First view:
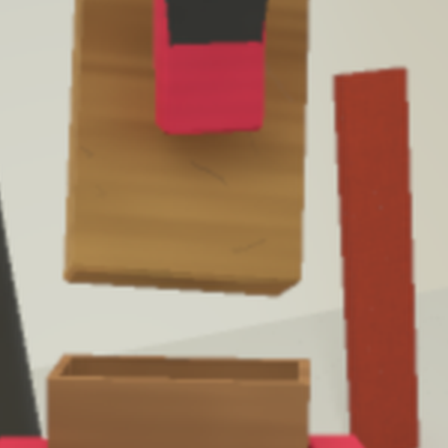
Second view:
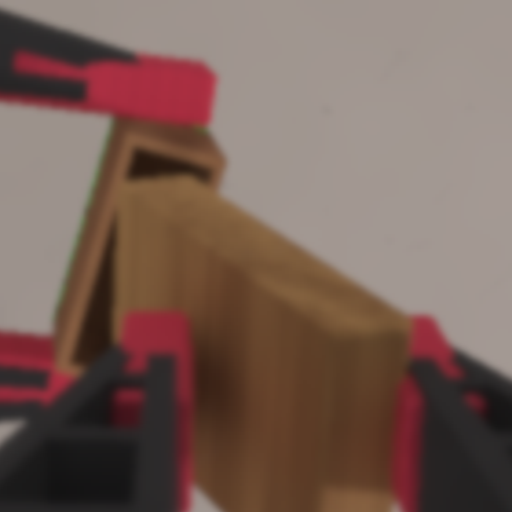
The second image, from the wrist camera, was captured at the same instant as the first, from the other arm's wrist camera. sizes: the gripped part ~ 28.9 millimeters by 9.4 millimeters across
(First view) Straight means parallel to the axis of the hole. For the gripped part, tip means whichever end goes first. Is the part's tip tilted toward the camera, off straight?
Yes.
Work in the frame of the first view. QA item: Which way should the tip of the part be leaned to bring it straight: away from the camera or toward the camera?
The tip should be leaned 21° away from the camera.
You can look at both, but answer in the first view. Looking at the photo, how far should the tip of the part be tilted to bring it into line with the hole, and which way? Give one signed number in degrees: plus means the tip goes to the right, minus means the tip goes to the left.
2°
